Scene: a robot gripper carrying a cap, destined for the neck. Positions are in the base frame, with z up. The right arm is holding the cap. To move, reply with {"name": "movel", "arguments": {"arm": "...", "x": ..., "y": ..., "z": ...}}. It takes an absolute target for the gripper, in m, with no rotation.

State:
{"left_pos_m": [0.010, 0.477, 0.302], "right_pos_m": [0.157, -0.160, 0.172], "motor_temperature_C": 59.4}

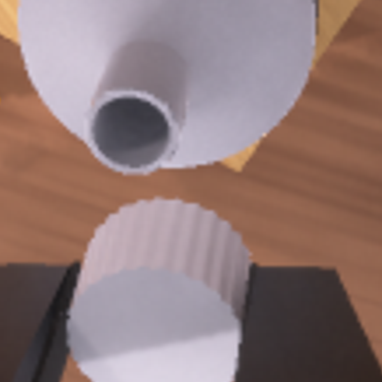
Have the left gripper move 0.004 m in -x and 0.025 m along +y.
{"name": "movel", "arguments": {"arm": "left", "x": 0.006, "y": 0.502, "z": 0.302}}

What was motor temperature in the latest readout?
59.4 C

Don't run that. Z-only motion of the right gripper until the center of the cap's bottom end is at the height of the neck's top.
{"name": "movel", "arguments": {"arm": "right", "x": 0.157, "y": -0.160, "z": 0.153}}
